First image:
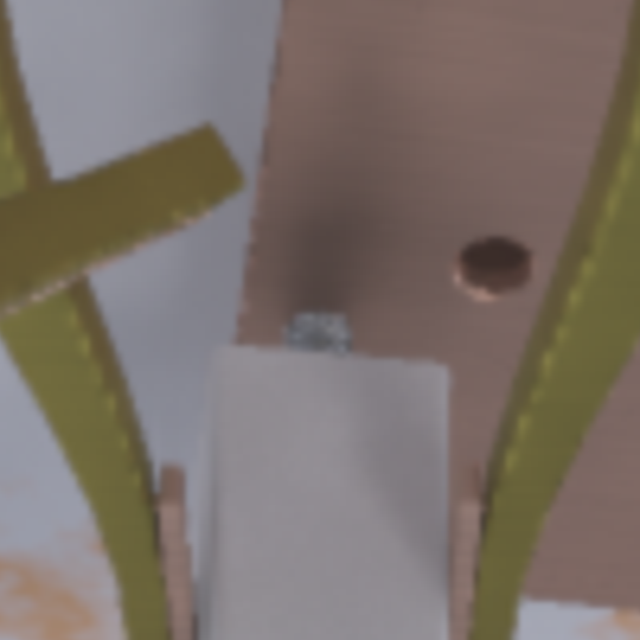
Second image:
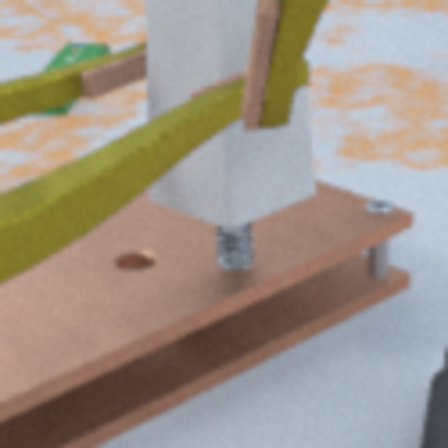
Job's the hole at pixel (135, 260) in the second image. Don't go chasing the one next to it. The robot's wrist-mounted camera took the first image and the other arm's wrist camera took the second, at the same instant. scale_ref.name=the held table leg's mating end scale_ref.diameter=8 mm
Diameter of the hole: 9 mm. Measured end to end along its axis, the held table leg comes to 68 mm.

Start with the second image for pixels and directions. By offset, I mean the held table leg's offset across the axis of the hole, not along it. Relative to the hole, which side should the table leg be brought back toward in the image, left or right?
Left
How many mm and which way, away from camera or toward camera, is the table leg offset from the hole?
5.8 mm toward the camera.
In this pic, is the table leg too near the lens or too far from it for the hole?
Too near
